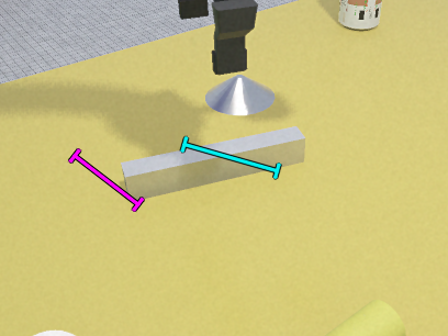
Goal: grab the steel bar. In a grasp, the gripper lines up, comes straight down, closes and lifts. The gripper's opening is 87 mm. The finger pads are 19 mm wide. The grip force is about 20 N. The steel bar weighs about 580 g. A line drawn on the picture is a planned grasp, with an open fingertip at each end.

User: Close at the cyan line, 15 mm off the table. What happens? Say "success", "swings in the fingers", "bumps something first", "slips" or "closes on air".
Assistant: success
